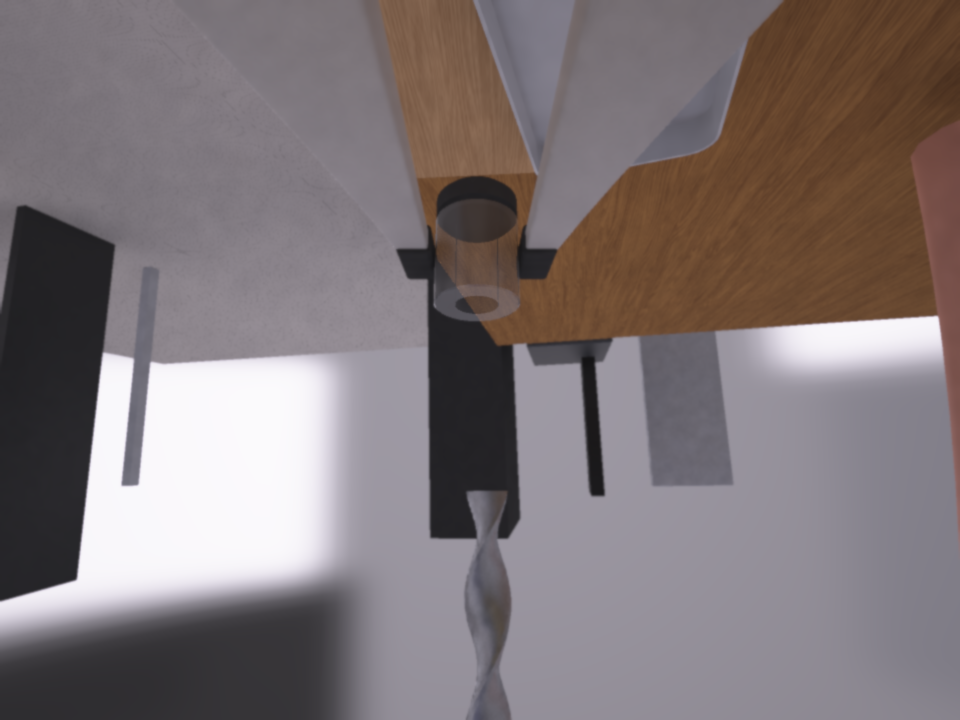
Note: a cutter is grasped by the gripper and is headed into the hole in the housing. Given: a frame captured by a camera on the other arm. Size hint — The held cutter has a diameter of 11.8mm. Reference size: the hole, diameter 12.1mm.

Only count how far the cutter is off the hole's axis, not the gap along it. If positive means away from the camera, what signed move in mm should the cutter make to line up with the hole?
-8 mm

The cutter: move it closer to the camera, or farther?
Closer

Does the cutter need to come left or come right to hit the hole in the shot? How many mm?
Left, 2 mm
